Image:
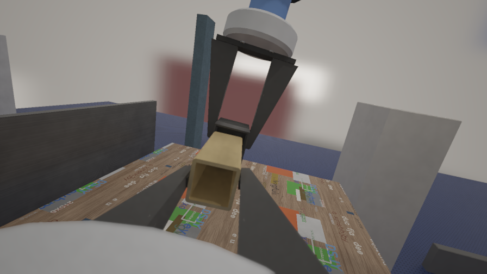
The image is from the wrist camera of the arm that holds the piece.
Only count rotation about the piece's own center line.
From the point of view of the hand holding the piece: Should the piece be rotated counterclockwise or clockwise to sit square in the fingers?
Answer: Counterclockwise
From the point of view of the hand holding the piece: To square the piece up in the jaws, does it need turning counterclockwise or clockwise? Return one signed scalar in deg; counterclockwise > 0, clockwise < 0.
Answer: 11.0
